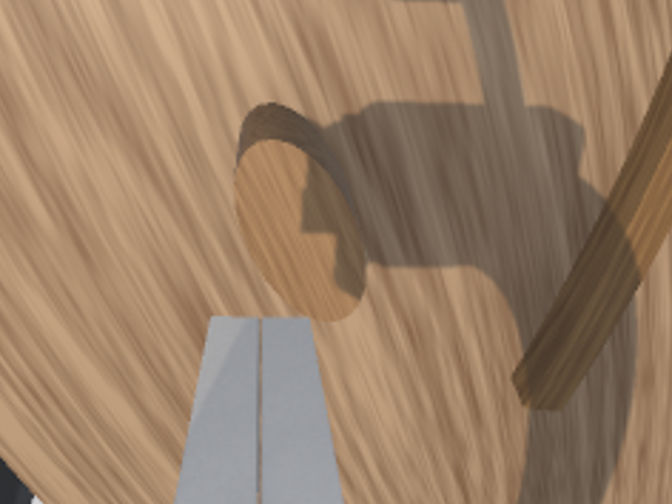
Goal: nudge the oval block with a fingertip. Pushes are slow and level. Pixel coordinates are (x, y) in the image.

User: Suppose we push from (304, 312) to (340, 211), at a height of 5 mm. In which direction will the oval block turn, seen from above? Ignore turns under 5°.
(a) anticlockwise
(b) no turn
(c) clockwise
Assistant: a
